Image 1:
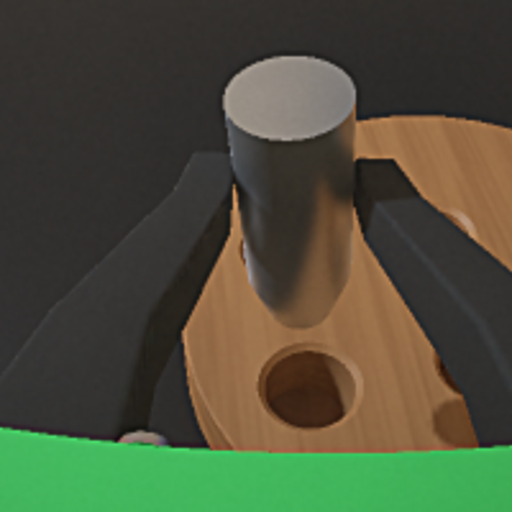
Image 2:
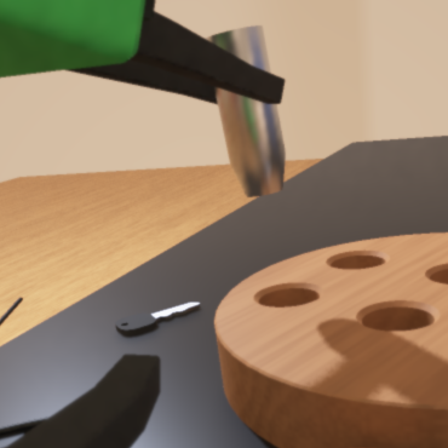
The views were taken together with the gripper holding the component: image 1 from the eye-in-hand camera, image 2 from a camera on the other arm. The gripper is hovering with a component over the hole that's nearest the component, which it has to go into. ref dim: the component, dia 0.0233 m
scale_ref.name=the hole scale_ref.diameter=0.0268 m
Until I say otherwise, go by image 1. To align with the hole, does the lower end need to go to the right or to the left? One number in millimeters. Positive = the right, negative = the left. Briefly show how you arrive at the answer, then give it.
Lower end at (300, 301), hole at (310, 385)
Gap along the axis ≈ 44.9 mm
Pushed straight in, it lands at (289, 391)
Its miss has a component of 20.4 px to the left
Scale that way ≈ 3.47 px/mm
Offset = 20.4 / 3.47 = 5.9 mm
So: +5.9

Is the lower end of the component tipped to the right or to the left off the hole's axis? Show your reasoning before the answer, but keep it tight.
Lower end at (300, 301)
50 mm back along its center line: (293, 151)
If it were straight, that would be at (316, 145)
The difference has a component of 22.8 px to the left
At about 5.27 px/mm, that's 22.8 / 5.27 = 4.3 mm
Its top leans asin(4.3 / 50) = 5° that way, so its lower end points to the right
So: Right

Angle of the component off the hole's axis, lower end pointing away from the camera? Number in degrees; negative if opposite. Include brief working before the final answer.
If it were straight, the component would be seen about 36° from end-on
It's seen about 34° from end-on
Its top leans 36 - 34 = 2° nearer to the camera, so its lower end points further from the camera
So: +2

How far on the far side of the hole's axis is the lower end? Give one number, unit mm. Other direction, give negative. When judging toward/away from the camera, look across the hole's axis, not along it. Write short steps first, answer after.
Image 1: lower end at (300, 301), hole at (310, 385)
Image 2: lower end at (264, 192), hole at (288, 294)
Let g be the gap along the axis, d the offset away from image 1's camera, and s the offset to the right in image 1
s ≈ -5.9 mm
In image 1 it looks 19.6 mm out along the axis: 0.5 g + 0.87 d + 0.02 s = 19.6
In image 2 it looks 43.3 mm out along the axis: 0.94 g + 0.18 d - 0.28 s = 43.3
Solving: g = 44.9 mm, d = -3.1 mm
So: -3.1

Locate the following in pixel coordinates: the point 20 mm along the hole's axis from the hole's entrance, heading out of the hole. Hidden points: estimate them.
(317, 349)

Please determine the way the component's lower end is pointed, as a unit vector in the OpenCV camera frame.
[0.12, 0.79, 0.60]

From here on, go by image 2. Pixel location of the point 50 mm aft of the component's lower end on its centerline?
(240, 68)

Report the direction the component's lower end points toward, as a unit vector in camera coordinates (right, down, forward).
[0.20, 0.94, 0.27]

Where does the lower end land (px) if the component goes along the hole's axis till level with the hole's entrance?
(275, 293)

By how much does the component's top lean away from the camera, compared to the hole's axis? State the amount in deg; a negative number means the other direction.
+3

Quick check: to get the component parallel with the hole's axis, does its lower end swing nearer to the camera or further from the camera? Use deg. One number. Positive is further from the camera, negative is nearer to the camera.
+3

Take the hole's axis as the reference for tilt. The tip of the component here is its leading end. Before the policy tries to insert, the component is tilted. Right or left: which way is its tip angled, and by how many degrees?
Right, 5 degrees

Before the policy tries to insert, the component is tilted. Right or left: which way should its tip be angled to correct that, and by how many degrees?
Left, 5 degrees
